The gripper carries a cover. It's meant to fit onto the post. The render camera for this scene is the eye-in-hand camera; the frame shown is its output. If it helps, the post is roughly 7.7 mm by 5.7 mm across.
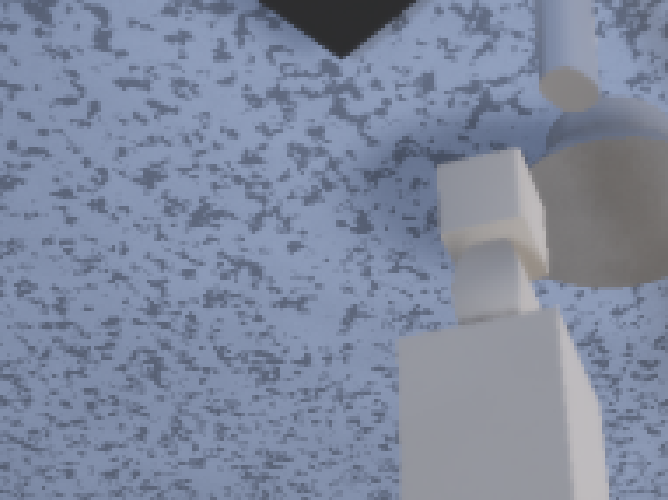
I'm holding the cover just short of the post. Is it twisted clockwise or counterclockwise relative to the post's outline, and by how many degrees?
Clockwise, 27 degrees.
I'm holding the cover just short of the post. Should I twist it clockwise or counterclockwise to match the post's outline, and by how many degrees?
Counterclockwise, 27 degrees.
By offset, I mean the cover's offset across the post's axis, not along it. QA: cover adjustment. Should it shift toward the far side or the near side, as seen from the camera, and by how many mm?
Near side, 8 mm
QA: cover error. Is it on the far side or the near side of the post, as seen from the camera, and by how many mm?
Far side, 8 mm
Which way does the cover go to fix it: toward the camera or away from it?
Toward the camera, 8 mm.
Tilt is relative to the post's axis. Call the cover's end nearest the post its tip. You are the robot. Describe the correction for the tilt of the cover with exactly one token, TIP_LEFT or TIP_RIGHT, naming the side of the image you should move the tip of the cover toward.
TIP_RIGHT
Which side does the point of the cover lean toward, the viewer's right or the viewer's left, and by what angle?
The viewer's left, 2°
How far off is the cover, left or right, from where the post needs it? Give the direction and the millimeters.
10 mm left
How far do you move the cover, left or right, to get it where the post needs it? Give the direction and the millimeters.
10 mm right
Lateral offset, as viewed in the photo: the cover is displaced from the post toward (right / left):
Left
